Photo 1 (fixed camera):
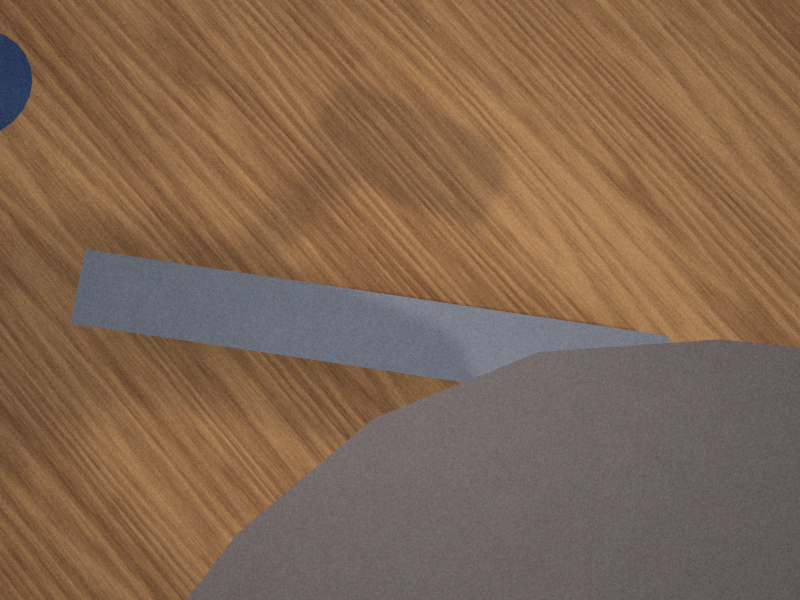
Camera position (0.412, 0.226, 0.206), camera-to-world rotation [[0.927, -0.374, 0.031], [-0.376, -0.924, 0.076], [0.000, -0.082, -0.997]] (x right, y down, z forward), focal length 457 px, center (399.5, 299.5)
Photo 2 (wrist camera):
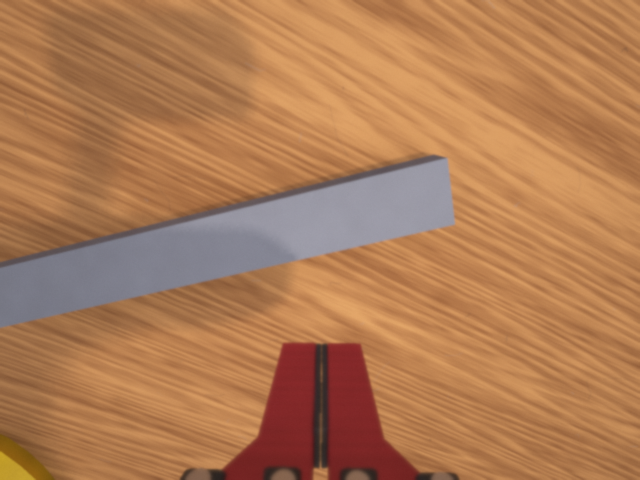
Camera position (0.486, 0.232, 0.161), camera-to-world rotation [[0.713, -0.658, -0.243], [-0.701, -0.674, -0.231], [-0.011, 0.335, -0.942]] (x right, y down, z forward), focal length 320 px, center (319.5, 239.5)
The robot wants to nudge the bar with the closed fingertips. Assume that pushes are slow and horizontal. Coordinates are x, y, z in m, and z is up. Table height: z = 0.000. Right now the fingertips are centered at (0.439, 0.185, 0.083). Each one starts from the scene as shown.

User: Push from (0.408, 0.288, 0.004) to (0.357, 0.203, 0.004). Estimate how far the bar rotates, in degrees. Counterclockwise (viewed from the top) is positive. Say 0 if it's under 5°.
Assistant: 33

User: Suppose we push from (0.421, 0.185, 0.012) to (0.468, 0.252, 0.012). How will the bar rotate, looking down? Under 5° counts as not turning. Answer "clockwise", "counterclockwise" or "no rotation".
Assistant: counterclockwise

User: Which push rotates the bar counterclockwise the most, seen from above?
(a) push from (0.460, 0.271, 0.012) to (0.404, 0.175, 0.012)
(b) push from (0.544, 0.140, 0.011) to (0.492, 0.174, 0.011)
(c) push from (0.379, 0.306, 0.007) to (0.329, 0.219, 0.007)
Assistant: (c)

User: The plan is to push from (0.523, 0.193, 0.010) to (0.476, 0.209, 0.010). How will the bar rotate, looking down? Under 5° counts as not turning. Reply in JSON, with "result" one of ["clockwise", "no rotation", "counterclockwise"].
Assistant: {"result": "no rotation"}

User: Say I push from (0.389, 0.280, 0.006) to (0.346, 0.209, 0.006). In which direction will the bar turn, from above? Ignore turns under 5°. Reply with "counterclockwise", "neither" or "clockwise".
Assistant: counterclockwise
